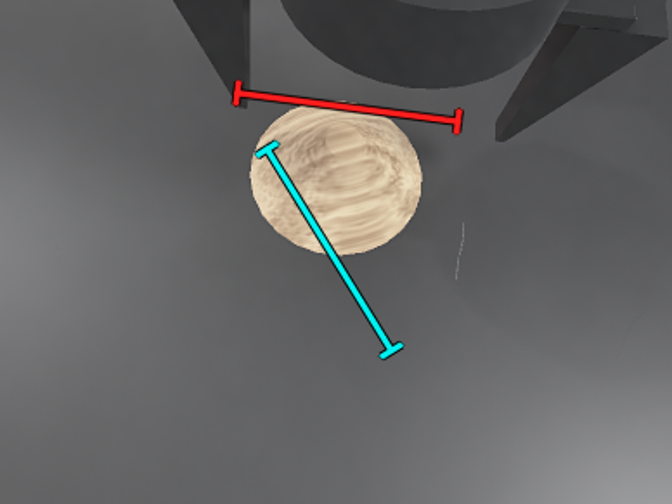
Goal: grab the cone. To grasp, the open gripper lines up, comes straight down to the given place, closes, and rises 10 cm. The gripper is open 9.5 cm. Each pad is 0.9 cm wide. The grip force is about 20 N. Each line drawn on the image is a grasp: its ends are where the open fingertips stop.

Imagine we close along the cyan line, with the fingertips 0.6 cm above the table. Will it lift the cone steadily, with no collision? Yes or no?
No
